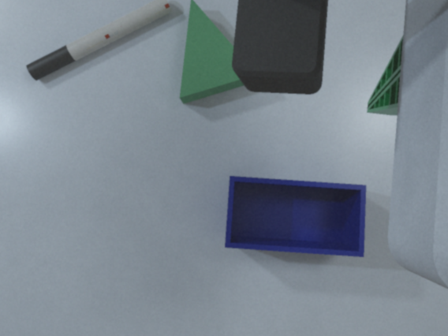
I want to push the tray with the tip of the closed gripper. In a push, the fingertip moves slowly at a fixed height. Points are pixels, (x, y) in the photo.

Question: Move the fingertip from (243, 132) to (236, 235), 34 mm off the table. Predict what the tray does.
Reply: It slides, and turns counterclockwise by about 40° (seen from above).

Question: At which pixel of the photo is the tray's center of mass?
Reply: (290, 213)
